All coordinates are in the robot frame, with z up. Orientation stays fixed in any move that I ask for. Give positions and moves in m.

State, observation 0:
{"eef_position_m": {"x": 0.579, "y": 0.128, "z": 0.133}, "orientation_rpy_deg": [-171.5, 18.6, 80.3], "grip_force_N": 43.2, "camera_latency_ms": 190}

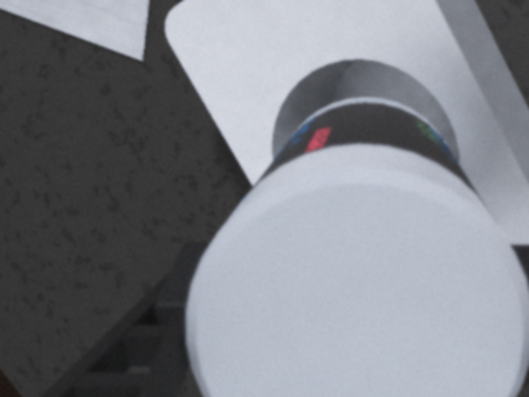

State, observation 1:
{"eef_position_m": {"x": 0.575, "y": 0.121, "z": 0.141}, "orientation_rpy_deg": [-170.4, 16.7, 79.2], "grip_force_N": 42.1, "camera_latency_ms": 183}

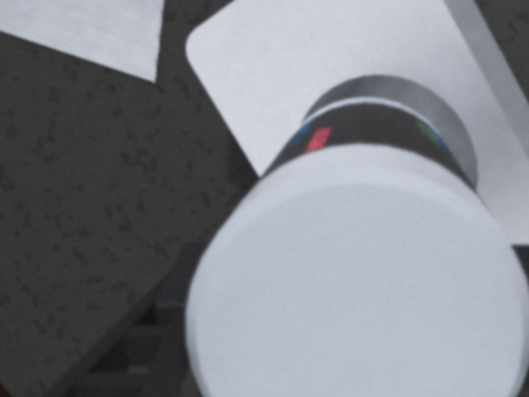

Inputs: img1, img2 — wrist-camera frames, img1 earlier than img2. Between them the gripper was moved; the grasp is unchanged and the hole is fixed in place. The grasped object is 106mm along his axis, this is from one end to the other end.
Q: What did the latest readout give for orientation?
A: [-170.4, 16.7, 79.2]
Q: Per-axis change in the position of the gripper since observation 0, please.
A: {"x": -0.004, "y": -0.007, "z": 0.008}
